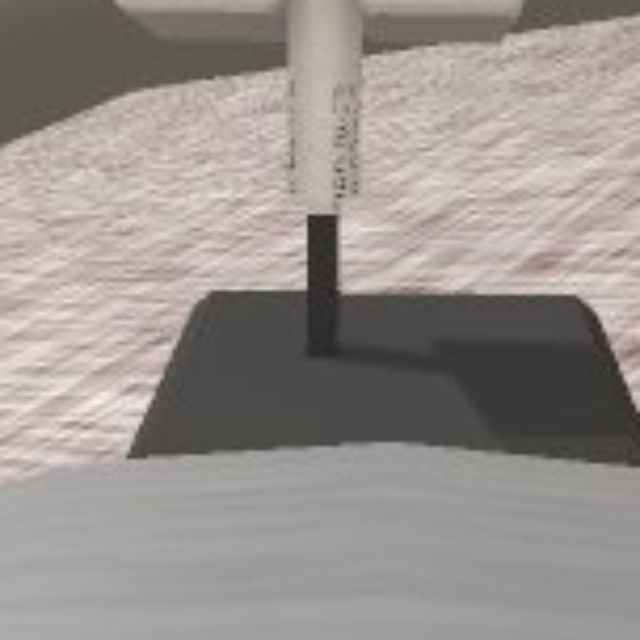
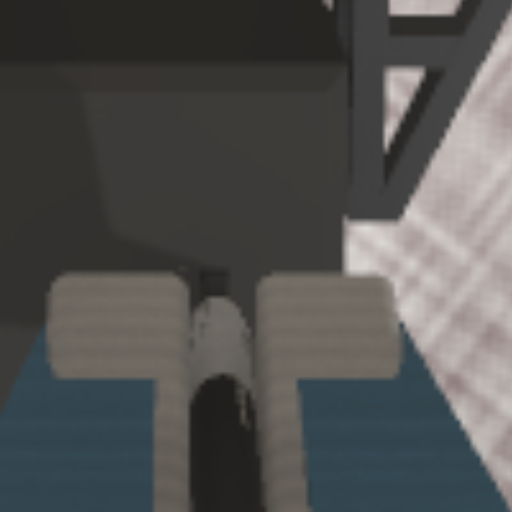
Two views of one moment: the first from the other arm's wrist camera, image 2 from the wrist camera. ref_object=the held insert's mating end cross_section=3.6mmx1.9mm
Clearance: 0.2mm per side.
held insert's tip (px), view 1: [322, 347]
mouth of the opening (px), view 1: [323, 350]
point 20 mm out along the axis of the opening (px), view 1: [325, 59]
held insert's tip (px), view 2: [214, 292]
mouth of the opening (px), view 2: [213, 291]
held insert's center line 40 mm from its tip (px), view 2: [226, 487]
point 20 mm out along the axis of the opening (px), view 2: [219, 376]
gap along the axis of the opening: 0.2 mm
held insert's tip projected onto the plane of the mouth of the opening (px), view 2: [214, 292]
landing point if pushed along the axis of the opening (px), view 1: [322, 350]
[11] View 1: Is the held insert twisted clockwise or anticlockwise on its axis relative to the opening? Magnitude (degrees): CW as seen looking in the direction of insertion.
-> Can't tell exactly from this view: somewhere between 6° clockwise and 24° anticlockwise. I'd look again from closer, or from another side.
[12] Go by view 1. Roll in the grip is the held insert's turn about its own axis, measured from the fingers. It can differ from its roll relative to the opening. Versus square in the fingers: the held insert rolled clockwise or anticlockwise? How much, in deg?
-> Hard to tell from this view: probably between 7° clockwise and 23° anticlockwise. I'd look again from closer, or from another side.
